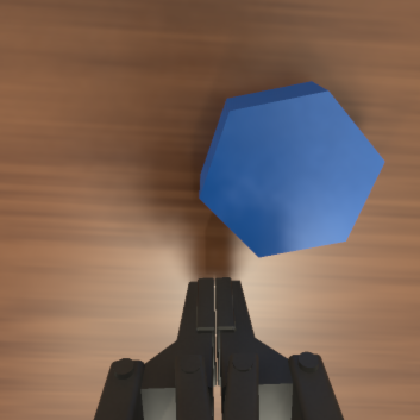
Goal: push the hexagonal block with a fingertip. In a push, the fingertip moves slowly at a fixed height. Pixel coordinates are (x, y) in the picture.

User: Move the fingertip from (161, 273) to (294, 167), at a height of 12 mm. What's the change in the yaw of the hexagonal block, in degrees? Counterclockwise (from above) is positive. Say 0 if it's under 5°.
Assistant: 0
